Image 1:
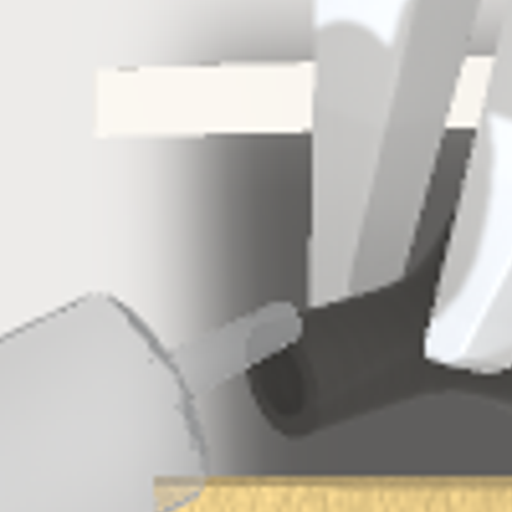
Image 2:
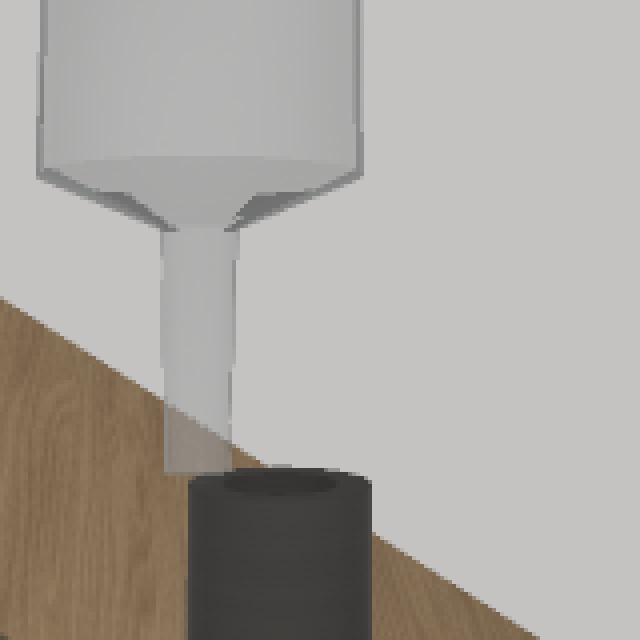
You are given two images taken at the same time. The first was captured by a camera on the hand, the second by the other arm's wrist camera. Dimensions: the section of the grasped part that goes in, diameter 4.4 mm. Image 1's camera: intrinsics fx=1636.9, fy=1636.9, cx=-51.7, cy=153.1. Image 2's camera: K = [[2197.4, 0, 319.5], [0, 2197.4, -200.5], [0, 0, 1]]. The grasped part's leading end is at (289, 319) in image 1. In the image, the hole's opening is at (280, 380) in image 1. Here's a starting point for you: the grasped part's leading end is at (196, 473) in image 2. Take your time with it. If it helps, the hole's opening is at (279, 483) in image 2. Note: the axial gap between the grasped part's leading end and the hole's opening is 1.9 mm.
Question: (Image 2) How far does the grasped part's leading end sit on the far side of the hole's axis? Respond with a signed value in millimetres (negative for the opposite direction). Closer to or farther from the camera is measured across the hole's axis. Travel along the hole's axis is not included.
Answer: -7.2
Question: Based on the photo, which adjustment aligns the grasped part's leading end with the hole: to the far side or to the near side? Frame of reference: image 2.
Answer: far side
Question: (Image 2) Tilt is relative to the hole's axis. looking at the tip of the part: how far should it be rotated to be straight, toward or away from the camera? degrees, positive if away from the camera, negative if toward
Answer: +9.7°
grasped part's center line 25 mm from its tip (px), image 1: (49, 442)
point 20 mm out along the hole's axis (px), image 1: (92, 439)
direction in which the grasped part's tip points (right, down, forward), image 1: [0.85, -0.36, 0.38]
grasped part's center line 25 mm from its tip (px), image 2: (201, 27)
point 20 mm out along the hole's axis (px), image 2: (280, 138)
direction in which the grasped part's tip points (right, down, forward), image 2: [0.01, 0.96, -0.29]
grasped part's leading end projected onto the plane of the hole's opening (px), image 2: (196, 508)
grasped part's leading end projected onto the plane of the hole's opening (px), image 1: (306, 314)
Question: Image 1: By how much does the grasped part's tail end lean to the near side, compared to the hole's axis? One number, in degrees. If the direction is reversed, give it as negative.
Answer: -3.7
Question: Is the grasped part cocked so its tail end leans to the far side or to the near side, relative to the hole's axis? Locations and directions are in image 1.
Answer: far side
